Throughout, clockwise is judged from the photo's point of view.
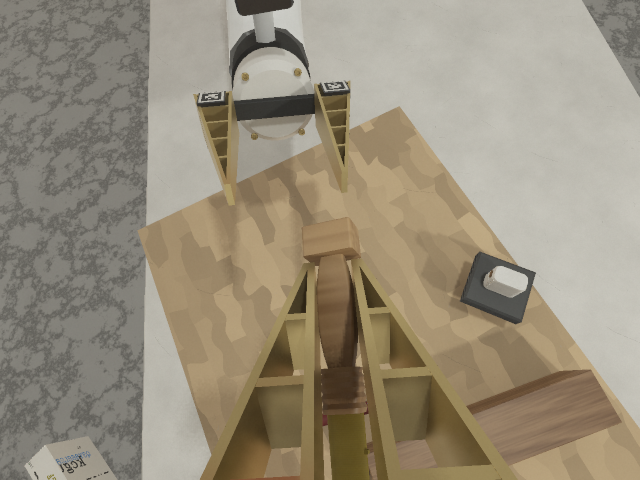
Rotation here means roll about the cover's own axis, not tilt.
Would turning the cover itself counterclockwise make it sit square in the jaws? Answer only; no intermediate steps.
No
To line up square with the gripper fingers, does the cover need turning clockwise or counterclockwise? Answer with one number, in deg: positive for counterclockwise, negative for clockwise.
-17
